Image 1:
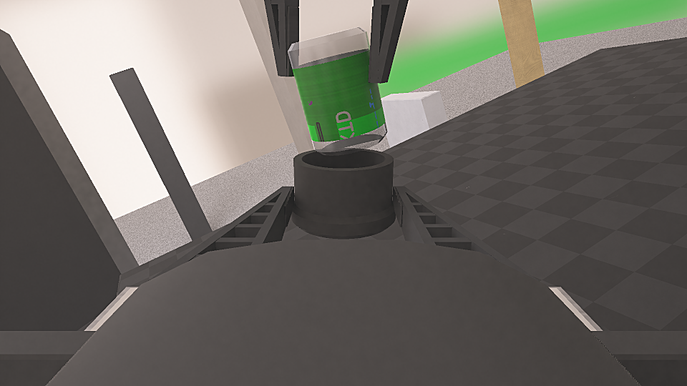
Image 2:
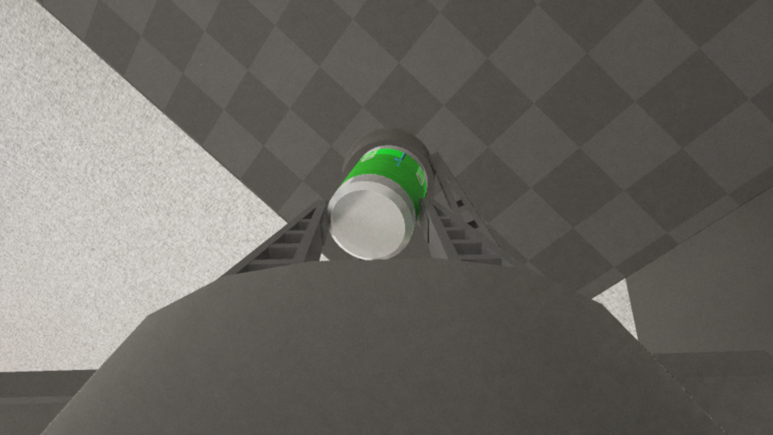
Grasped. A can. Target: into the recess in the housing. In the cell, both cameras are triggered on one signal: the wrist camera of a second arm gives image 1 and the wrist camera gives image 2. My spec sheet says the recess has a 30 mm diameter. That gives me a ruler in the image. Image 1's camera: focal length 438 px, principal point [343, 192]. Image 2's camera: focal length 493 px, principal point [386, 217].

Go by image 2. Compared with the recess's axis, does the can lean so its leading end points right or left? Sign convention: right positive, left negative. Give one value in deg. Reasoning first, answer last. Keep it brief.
Leading end at [391, 178]
30 mm back along its center line: [373, 213]
If it were straight, that would be at [391, 201]
The difference has a component of 18.0 px left
At about 3.16 px/mm, that's 18.0 / 3.16 = 5.7 mm
Its tail end leans asin(5.7 / 30) = 11° that way, so its leading end points right
So: 11

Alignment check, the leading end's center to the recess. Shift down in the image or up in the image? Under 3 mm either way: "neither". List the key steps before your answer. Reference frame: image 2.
Leading end at [391, 178], recess at [388, 186]
Gap along the axis ≈ 4.4 mm
Pushed straight in, it lands at [391, 176]
Its miss has a component of 10.4 px up in the image
Scale that way ≈ 2.55 px/mm
Offset = 10.4 / 2.55 = 4.1 mm
So: Down

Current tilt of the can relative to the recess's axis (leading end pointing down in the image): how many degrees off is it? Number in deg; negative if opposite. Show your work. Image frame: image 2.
Leading end at [391, 178]
30 mm back along its center line: [373, 213]
If it were straight, that would be at [391, 201]
The difference has a component of 12.9 px down in the image
At about 3.02 px/mm, that's 12.9 / 3.02 = 4.3 mm
Its tail end leans asin(4.3 / 30) = 8° that way, so its leading end points up in the image
So: -8

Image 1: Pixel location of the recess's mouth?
[343, 158]

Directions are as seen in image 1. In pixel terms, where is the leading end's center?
[351, 144]

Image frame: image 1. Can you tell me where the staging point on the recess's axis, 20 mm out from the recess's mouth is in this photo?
[343, 101]

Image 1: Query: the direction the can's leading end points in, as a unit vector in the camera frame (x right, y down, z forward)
[0.23, 0.91, 0.35]

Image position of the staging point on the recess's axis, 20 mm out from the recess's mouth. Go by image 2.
[387, 201]

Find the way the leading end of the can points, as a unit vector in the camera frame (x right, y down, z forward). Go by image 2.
[0.20, -0.43, 0.88]

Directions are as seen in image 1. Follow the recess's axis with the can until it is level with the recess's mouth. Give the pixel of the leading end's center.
[351, 156]

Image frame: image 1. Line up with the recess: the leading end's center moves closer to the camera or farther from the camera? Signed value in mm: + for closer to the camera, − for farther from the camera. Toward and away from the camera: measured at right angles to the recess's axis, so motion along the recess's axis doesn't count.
3.2
